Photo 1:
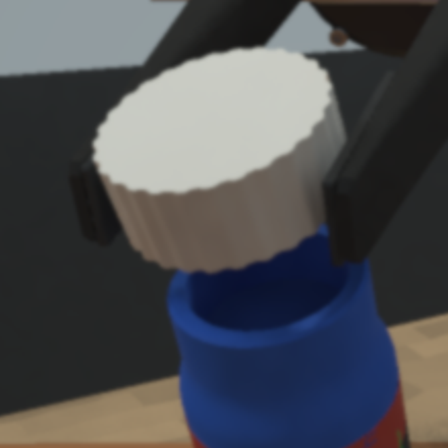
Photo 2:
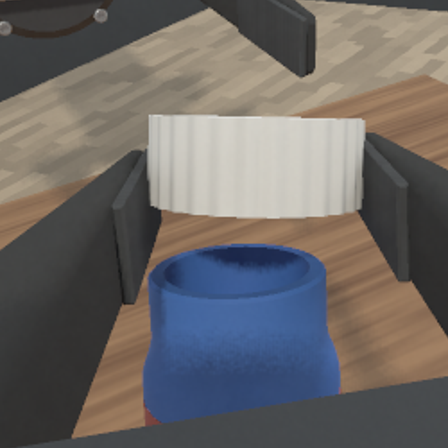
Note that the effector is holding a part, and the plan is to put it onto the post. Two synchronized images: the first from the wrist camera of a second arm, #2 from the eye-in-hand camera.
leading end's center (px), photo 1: (238, 191)
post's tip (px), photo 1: (267, 276)
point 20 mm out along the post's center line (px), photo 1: (243, 169)
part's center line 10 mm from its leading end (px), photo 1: (220, 140)
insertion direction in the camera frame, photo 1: [0.15, 0.84, 0.51]
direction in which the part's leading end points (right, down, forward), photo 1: [0.24, 0.78, 0.57]
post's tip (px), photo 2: (236, 268)
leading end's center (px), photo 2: (255, 202)
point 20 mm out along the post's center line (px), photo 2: (231, 160)
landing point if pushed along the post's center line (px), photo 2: (258, 274)
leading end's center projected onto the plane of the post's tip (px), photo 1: (253, 259)
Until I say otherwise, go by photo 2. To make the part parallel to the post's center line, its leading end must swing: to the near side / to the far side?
far side
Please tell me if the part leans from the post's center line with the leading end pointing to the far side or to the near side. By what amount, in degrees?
5.9° to the near side
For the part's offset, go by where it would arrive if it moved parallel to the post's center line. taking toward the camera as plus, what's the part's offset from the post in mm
+4.3 mm
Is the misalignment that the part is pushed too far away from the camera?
No
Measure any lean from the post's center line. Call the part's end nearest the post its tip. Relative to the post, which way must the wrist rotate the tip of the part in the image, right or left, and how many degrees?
Right, 3.6 degrees
